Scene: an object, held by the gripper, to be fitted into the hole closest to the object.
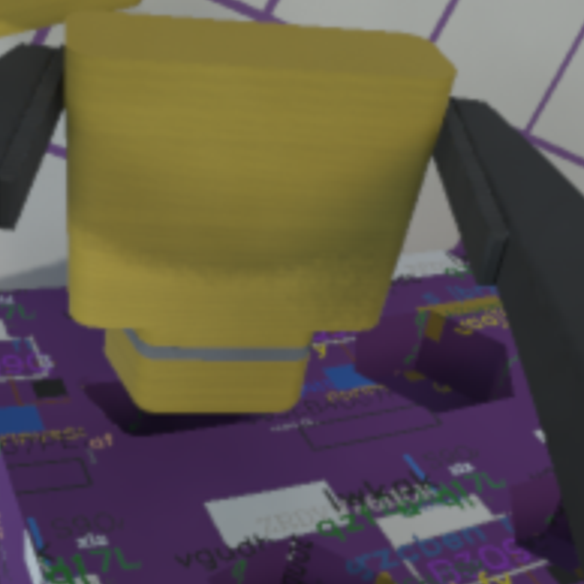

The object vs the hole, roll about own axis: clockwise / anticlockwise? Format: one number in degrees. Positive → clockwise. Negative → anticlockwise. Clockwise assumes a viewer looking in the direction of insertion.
13

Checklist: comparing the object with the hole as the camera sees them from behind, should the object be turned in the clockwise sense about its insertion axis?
No

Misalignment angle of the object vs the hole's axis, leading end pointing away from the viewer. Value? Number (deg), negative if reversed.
1

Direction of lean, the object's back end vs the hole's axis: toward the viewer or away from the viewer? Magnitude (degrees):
1° toward

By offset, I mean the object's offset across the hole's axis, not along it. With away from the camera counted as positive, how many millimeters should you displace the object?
10 mm

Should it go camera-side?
No.
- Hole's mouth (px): x=185, y=396
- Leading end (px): x=211, y=382
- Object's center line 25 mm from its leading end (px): x=233, y=234

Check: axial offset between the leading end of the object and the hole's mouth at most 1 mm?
No
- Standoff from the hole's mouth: 11 mm
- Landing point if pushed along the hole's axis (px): x=201, y=441
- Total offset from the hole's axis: 11 mm
